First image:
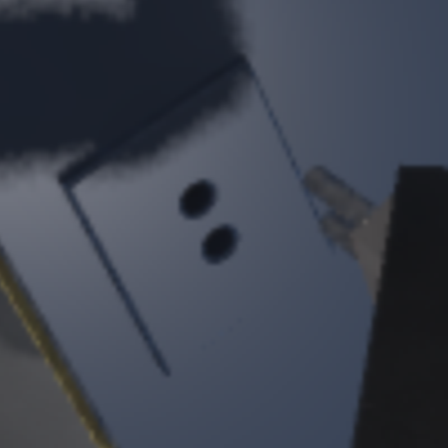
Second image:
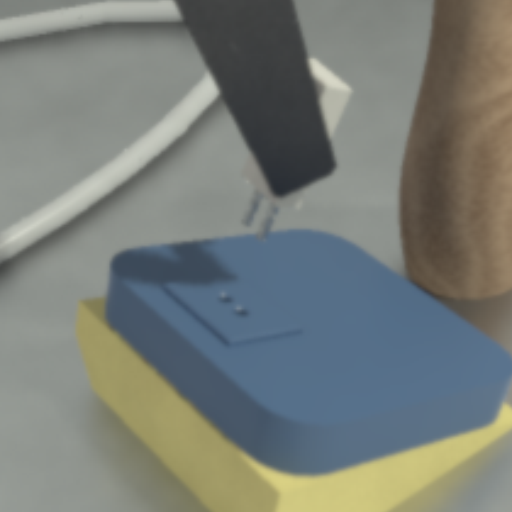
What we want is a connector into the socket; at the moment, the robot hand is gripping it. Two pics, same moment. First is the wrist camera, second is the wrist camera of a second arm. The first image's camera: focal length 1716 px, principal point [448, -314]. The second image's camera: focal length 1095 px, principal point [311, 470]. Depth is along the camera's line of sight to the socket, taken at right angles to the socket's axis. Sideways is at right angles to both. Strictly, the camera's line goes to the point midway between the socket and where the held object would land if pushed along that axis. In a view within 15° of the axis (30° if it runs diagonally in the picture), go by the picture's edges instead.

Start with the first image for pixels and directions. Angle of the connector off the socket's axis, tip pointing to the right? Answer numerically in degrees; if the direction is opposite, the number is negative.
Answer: -6

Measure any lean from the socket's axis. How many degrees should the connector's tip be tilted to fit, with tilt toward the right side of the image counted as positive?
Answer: 6°

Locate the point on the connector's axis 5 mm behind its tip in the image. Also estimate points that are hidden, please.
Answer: [365, 232]

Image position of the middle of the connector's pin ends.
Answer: [321, 199]

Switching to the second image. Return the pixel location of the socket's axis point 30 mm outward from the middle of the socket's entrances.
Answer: [263, 149]

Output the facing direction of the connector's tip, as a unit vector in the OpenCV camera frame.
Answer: [-0.40, 0.75, 0.53]

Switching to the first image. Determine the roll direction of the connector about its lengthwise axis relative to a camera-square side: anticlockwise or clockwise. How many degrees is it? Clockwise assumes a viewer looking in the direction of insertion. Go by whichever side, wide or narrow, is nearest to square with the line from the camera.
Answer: 22° clockwise

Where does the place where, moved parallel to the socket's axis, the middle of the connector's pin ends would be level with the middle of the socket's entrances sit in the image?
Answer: [248, 129]

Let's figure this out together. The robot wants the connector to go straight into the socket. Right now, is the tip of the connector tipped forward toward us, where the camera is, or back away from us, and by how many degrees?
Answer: Forward toward us, 9 degrees.

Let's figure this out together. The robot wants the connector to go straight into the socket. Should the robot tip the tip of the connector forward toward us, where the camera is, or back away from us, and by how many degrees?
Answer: Back away from us, 9 degrees.

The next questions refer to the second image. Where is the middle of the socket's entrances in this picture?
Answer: [232, 304]

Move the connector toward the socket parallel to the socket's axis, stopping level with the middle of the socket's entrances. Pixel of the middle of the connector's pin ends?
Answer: [241, 287]

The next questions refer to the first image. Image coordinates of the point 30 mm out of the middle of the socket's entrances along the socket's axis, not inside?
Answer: [410, 444]

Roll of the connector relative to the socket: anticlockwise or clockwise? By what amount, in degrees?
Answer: 1° clockwise

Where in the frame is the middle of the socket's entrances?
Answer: [209, 222]

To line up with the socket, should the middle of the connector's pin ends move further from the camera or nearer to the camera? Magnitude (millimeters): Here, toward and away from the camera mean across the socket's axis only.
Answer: 3.9 mm further

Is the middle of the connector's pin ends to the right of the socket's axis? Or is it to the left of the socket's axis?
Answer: Right

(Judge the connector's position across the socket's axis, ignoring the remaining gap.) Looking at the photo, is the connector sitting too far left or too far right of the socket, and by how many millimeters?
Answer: Too far right, 7.2 mm

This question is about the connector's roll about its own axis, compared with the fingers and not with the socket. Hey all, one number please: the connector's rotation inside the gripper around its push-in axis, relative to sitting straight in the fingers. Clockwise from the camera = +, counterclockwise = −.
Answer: -21°

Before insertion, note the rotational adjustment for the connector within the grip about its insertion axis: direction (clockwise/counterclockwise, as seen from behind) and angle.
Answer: Clockwise, 21°

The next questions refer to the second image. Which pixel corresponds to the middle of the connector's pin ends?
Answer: [253, 230]

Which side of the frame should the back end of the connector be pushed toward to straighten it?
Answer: Left

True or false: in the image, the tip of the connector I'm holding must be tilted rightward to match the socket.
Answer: True
